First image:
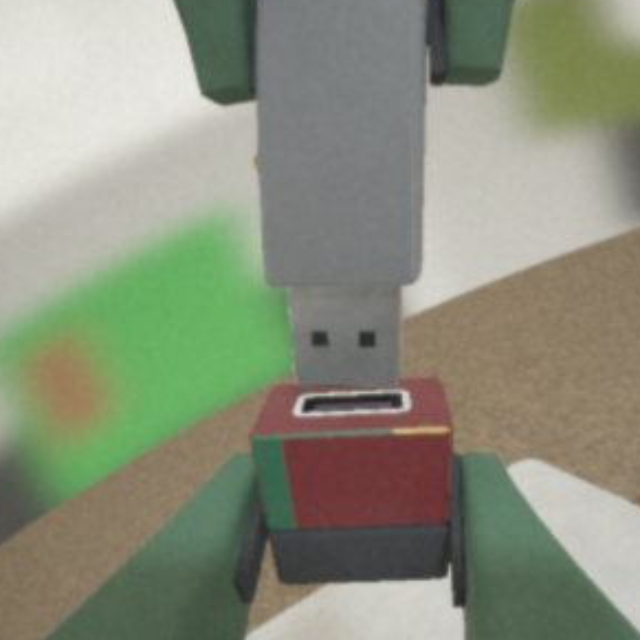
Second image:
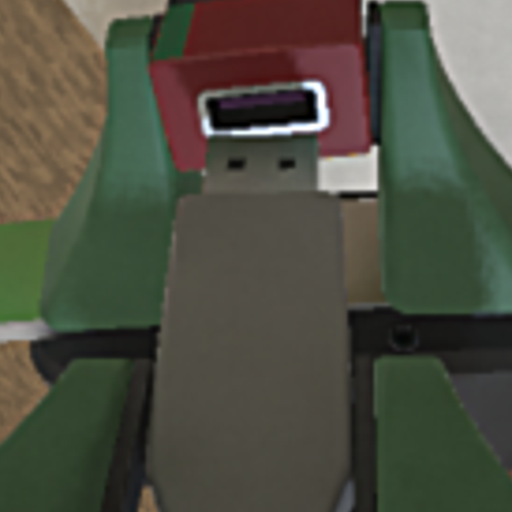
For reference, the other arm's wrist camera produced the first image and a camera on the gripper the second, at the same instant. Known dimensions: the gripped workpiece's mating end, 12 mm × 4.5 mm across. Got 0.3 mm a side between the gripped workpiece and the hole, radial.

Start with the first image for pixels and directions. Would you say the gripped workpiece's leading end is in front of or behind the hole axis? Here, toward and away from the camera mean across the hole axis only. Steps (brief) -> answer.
The first image: tip at [349, 379], hole at [352, 402]
The second image: tip at [264, 148], hole at [262, 110]
Let g be the gap along the axis, d the offset away from the first image's camera, and s the offset to the right in the first image
s ≈ -0.2 mm
In the first image it looks 2.7 mm out along the axis: 0.92 g + 0.4 d = 2.7
In the second image it looks 4.3 mm out along the axis: 0.58 g - 0.78 d - 0.25 s = 4.3
Solving: g = 4.0 mm, d = -2.5 mm
Final answer: In front

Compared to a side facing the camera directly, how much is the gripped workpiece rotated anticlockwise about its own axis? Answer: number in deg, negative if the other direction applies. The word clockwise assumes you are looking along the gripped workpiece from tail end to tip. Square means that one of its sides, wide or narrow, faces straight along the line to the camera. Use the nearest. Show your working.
Across its tip, its midline runs from [299, 379] to [400, 380]
Square to the camera, that would run from [297, 382] to [400, 377]
So it's rolled about 11° clockwise
Final answer: -11

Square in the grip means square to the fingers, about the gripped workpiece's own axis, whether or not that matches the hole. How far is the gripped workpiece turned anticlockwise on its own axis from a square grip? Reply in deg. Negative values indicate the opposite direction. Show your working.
Across its tip, its midline runs from [299, 379] to [400, 380]
Square in the fingers, that would run from [298, 379] to [400, 380]
So it's rolled about 2° clockwise
Final answer: -2

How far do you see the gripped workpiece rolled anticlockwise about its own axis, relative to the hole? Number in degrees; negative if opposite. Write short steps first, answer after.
Across its tip, its midline runs from [299, 379] to [400, 380]
Matched to the hole, that would run from [298, 381] to [400, 378]
So it's rolled about 6° clockwise
Final answer: -6

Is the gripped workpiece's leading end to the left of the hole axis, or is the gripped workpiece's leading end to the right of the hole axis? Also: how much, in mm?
0.2 mm left

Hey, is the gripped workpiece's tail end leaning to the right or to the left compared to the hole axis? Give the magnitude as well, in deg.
1 deg right

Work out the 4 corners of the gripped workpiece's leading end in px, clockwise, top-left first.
[303, 372], [402, 374], [398, 388], [294, 386]

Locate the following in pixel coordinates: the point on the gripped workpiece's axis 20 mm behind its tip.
[343, 206]

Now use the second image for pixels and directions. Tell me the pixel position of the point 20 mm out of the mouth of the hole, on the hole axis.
[251, 228]

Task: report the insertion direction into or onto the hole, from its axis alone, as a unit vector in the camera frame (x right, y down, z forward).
[-0.01, -0.81, 0.58]

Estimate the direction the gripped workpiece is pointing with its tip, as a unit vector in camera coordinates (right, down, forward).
[-0.03, -0.81, 0.58]

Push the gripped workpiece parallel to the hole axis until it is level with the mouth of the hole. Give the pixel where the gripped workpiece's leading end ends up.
[265, 127]

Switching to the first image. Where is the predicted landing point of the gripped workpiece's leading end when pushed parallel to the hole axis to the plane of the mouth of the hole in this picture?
[351, 410]

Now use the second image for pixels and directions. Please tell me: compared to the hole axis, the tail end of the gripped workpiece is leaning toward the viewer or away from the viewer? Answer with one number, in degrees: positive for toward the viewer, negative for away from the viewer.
0
